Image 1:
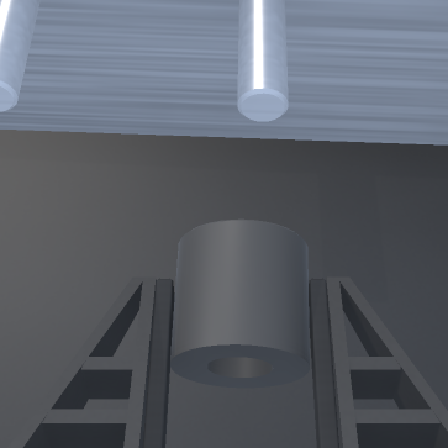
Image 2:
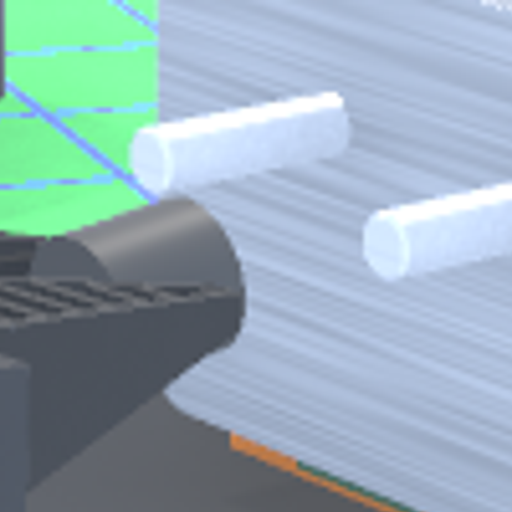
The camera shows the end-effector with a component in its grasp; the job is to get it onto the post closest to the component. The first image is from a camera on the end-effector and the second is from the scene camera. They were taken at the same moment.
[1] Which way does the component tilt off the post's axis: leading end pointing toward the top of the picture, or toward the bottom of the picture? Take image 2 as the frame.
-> up
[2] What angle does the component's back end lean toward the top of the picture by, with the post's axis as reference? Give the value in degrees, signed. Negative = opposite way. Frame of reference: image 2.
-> -6
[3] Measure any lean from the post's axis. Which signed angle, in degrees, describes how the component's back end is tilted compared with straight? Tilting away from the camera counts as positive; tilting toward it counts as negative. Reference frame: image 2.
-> +3°
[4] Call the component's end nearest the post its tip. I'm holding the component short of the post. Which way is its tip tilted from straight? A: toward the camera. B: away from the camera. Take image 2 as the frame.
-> A
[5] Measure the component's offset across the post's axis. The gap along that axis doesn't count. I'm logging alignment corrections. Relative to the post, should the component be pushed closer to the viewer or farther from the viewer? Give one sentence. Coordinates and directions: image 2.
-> It should be pushed closer to the viewer.
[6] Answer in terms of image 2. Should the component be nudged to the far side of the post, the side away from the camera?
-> No
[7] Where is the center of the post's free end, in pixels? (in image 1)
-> (262, 107)
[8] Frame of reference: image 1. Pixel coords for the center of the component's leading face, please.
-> (243, 247)
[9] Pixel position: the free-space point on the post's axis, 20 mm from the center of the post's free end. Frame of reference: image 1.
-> (263, 214)
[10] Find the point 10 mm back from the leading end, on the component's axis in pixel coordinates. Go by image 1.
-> (241, 317)
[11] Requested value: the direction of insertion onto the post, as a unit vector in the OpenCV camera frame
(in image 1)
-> [0.01, -0.78, 0.62]
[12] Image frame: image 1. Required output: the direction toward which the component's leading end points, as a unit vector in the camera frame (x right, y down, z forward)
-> [0.03, -0.84, 0.53]
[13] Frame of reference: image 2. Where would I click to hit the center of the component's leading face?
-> (195, 273)
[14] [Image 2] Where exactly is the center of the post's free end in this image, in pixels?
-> (382, 246)
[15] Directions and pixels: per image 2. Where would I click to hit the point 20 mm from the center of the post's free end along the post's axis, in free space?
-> (252, 276)
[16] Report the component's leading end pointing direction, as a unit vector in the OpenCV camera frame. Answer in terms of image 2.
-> [0.72, -0.41, 0.56]
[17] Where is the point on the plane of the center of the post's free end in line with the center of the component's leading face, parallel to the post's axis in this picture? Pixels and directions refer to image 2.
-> (365, 235)
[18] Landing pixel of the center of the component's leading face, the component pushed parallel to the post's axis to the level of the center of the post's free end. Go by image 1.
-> (244, 104)
